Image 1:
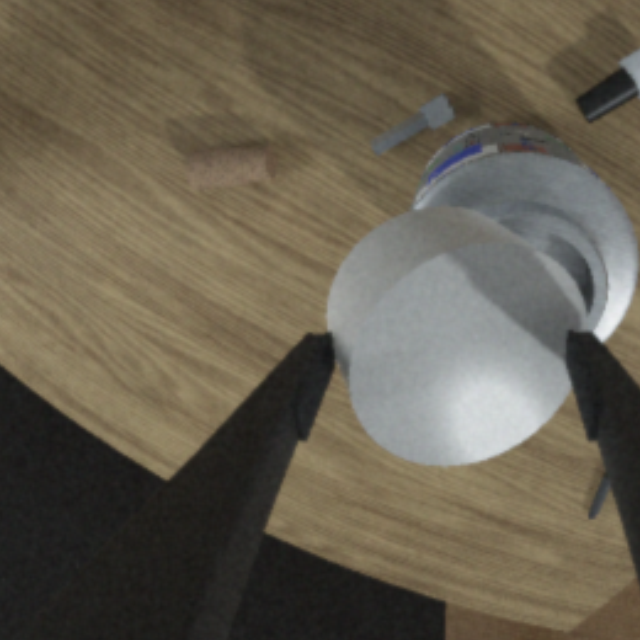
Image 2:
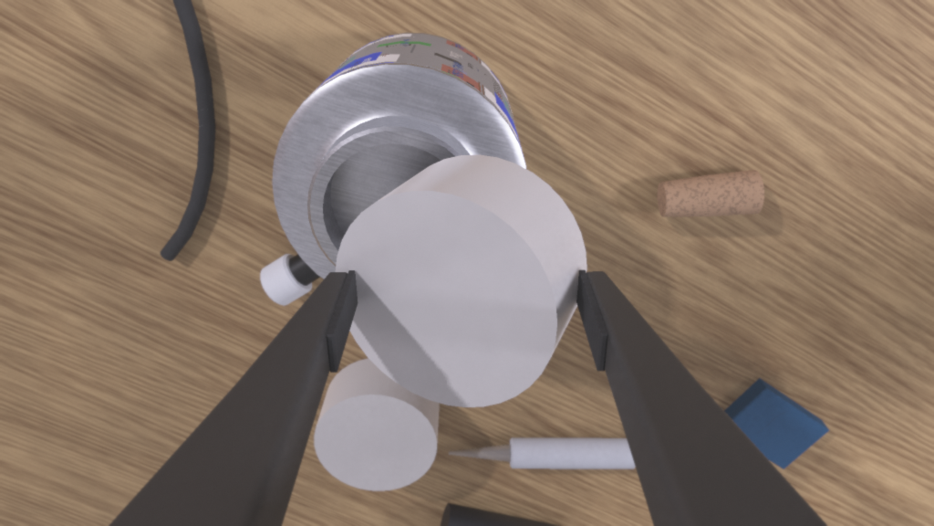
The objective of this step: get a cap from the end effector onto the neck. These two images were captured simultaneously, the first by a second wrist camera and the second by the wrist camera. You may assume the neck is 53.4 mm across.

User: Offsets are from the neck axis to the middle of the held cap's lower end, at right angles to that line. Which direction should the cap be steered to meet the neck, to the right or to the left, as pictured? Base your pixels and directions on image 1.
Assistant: It should be steered to the right.

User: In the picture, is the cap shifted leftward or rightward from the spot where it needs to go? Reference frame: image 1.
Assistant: It's shifted leftward.

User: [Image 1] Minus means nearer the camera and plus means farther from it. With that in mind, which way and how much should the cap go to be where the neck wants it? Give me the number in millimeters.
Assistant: +6.4 mm

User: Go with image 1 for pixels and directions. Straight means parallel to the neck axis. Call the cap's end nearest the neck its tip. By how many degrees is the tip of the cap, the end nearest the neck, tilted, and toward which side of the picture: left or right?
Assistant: 22° to the left
